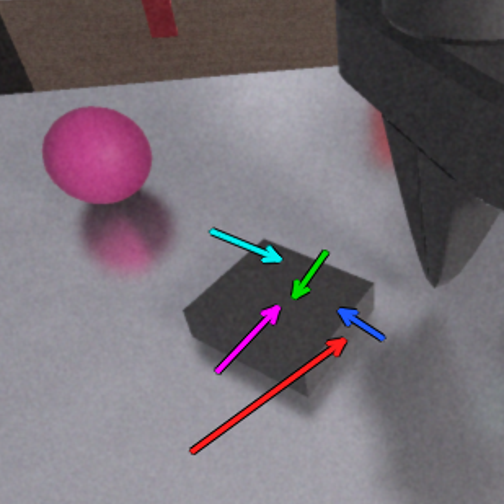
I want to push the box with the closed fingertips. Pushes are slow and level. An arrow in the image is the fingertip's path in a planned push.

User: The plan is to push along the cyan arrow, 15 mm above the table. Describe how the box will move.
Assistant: It slides, and turns clockwise by about 15° (seen from above).
